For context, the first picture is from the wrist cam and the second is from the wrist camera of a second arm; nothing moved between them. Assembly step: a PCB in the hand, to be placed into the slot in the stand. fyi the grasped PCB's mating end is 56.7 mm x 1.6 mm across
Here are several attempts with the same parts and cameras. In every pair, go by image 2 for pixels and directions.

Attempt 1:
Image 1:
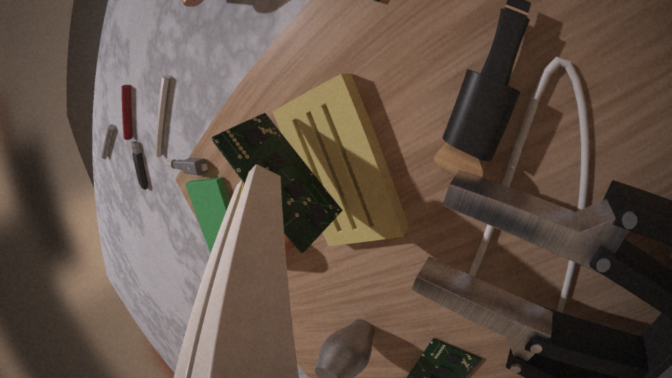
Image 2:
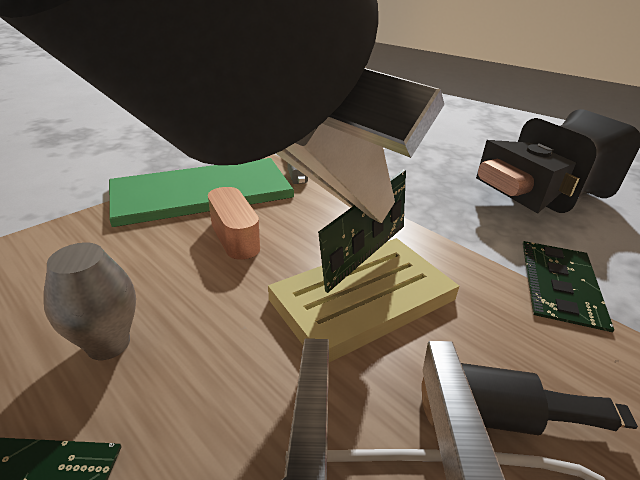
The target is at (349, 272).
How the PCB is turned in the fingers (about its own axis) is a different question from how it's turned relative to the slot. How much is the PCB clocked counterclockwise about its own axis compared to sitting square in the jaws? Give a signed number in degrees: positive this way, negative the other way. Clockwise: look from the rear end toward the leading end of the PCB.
0
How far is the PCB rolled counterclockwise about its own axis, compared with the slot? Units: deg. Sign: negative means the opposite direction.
16
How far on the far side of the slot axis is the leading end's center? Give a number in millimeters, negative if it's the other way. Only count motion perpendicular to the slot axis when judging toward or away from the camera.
6
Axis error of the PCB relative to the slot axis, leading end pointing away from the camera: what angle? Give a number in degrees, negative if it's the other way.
3
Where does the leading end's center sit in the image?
(367, 257)
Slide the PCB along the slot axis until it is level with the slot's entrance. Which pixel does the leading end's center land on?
(366, 266)
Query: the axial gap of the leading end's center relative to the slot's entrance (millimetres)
6 mm

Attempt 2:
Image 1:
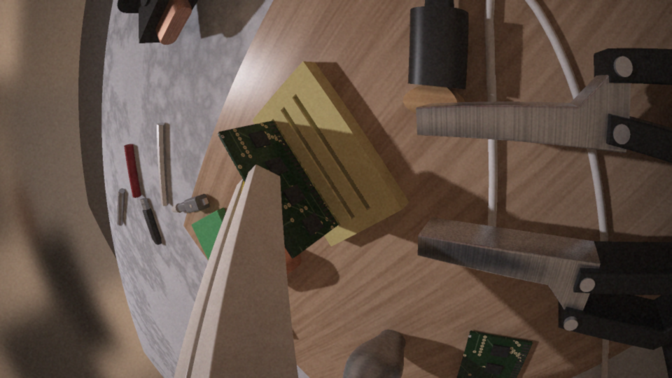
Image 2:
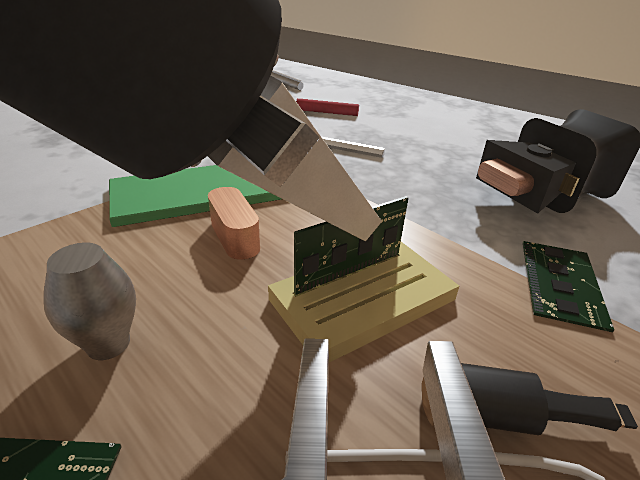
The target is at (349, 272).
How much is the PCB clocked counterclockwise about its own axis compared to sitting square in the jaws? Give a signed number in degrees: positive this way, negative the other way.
0
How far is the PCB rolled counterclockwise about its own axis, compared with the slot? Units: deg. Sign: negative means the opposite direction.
0
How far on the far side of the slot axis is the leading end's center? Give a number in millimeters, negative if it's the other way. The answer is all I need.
0
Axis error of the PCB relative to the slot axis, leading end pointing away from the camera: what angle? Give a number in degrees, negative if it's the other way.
0
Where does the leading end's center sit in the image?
(349, 272)
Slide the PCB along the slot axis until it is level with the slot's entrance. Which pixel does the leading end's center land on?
(349, 272)
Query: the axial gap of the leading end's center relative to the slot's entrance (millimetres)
0 mm
